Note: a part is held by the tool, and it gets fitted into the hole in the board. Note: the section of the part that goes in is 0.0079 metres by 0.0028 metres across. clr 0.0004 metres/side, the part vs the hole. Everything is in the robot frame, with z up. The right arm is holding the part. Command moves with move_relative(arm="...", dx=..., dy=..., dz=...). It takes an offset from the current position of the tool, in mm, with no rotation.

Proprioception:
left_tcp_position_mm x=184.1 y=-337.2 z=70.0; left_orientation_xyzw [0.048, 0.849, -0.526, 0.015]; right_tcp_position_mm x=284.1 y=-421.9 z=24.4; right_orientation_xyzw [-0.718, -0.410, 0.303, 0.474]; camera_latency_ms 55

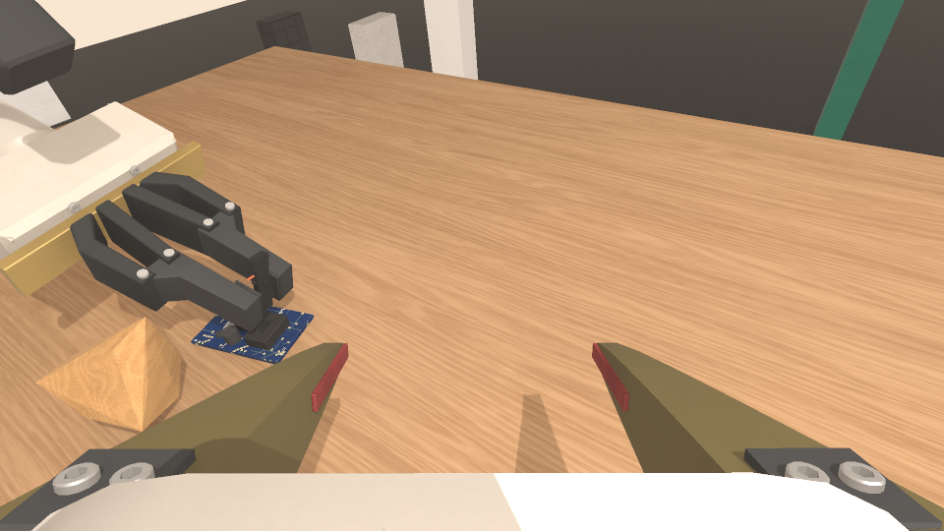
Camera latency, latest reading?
55 ms

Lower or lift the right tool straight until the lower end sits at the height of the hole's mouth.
move_relative(arm="right", dx=0.0, dy=0.0, dz=-7.8)
